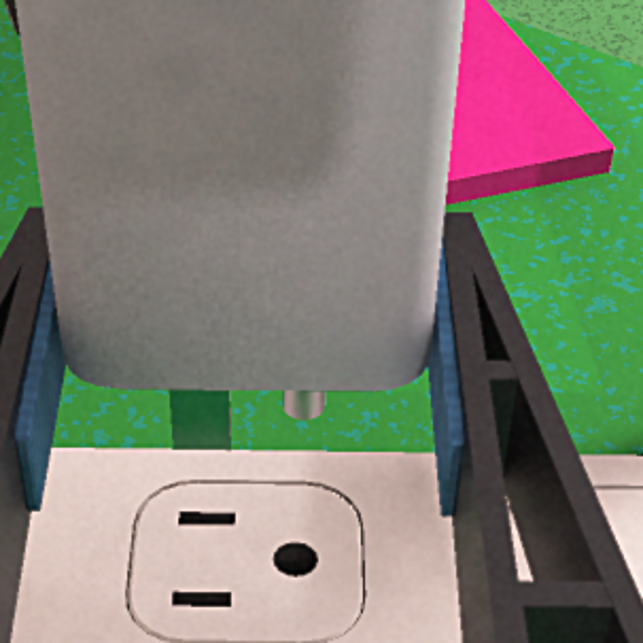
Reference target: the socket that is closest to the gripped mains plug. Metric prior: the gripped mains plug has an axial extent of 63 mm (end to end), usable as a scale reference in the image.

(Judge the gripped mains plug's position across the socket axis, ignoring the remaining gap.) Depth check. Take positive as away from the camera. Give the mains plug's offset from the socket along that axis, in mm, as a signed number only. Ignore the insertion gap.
+3.3
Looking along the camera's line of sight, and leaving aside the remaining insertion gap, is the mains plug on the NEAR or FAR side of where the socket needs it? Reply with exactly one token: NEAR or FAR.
FAR
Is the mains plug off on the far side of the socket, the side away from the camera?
Yes
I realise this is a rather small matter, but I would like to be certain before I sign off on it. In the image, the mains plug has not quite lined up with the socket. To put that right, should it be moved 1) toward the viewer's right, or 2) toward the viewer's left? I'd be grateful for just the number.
2
